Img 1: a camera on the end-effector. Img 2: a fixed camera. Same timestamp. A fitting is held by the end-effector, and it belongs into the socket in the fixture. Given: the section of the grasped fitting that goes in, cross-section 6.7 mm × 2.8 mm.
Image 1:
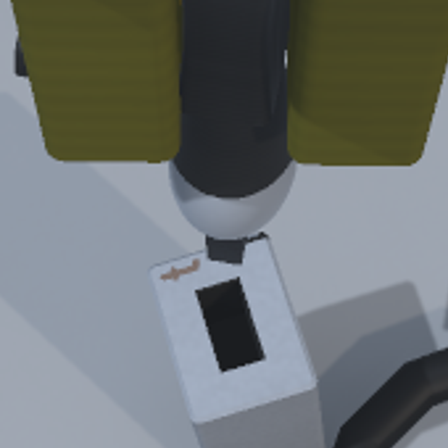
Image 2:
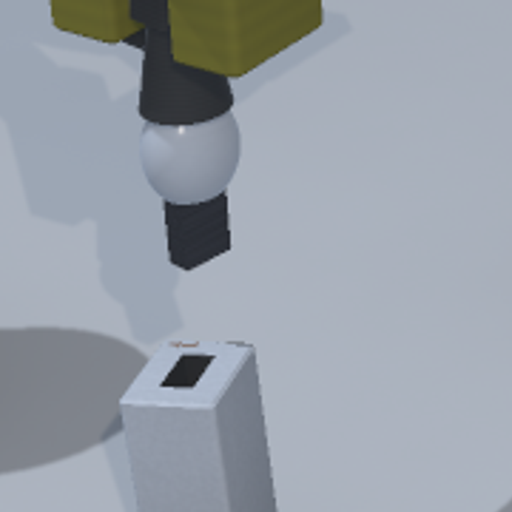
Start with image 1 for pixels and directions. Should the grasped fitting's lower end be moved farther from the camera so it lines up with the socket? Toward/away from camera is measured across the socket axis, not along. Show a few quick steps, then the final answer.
Image 1: tip at x=232, y=225, socket at x=230, y=324
Image 2: tip at x=200, y=256, socket at x=187, y=370
Let g be the gap along the axis, d the offset away from image 1's camera, and s the offset to the right in image 1
s ≈ 2.0 mm
In image 1 it looks 7.6 mm out along the axis: 0.34 g + 0.94 d - 0.02 s = 7.6
In image 2 it looks 12.6 mm out along the axis: 0.88 g + 0.41 d - 0.22 s = 12.6
Solving: g = 13.3 mm, d = 3.3 mm
Final answer: No
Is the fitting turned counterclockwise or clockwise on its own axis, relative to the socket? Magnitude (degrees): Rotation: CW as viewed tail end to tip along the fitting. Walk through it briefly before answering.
Across its tip, its midline runs from x=214, y=222 to x=249, y=228
Matched to the socket, that would run from x=215, y=229 to x=248, y=220
So it's rolled about 28° clockwise
Final answer: Clockwise, 28°
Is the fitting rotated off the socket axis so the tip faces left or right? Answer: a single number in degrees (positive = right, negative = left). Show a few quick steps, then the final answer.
Tip at x=232, y=225
30 mm back along its center line: x=234, y=57
If it were straight, that would be at x=193, y=43
The difference has a component of 36.8 px right
At about 15.75 px/mm, that's 36.8 / 15.75 = 2.3 mm
Its tail end leans asin(2.3 / 30) = 4° that way, so its tip points left
Final answer: -4
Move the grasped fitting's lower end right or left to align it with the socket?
Left
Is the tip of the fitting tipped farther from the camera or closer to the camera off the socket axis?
Farther
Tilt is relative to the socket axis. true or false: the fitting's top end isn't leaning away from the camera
true
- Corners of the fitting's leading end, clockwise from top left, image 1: x=223, y=183, x=257, y=190, x=241, y=267, x=206, y=260
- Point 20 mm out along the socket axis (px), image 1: x=208, y=235
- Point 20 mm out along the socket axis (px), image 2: x=163, y=212
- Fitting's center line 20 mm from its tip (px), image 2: x=185, y=96
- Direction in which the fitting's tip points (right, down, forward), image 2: [-0.07, 0.83, 0.55]
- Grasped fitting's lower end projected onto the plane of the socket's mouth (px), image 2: x=215, y=358
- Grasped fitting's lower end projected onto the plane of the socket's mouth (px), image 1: x=244, y=284
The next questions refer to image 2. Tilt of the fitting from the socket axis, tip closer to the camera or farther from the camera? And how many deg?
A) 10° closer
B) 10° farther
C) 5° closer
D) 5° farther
D
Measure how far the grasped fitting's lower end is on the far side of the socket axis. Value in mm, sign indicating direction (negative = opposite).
2.0
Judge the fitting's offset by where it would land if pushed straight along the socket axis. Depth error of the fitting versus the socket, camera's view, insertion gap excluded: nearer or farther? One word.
farther
